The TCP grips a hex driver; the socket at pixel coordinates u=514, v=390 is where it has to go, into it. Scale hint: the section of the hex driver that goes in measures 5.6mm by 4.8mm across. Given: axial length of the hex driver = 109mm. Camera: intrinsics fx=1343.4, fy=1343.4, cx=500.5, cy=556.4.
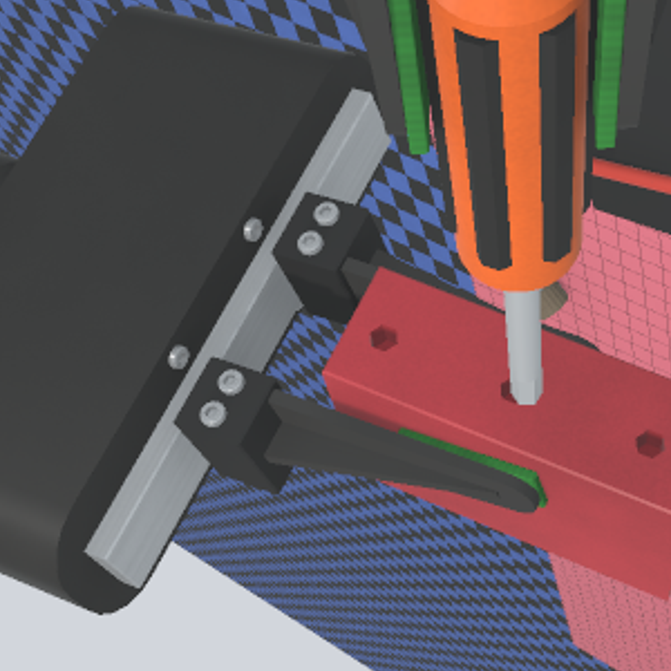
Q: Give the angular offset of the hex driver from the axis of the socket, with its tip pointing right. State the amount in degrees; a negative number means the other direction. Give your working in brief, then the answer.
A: Tip at [526, 393]
50 mm back along its center line: [519, 242]
If it were straight, that would be at [519, 242]
The difference has a component of 0.0 px right
At about 6.91 px/mm, that's 0.0 / 6.91 = 0.0 mm
Its rear end leans asin(0.0 / 50) = 0° that way
So: 0

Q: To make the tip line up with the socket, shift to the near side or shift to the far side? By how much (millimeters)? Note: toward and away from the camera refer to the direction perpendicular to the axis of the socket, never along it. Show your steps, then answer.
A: Tip at [526, 393], socket at [514, 390]
Gap along the axis ≈ 20.9 mm
Pushed straight in, it lands at [529, 440]
Its miss has a component of 50.9 px to the near side
Scale that way ≈ 4.65 px/mm
Offset = 50.9 / 4.65 = 10.9 mm
So: Far side, 10.9 mm

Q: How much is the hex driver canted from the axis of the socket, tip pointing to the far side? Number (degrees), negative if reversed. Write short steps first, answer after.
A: Tip at [526, 393]
50 mm back along its center line: [519, 242]
If it were straight, that would be at [519, 242]
The difference has a component of 0.0 px to the near side
At about 6.02 px/mm, that's 0.0 / 6.02 = 0.0 mm
Its rear end leans asin(0.0 / 50) = 0° that way
So: 0
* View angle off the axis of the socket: 26°
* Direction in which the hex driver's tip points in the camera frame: [0.04, 0.32, 0.95]
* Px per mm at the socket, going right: 5.1
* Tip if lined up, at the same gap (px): [511, 339]
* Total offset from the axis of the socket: 11.2 mm
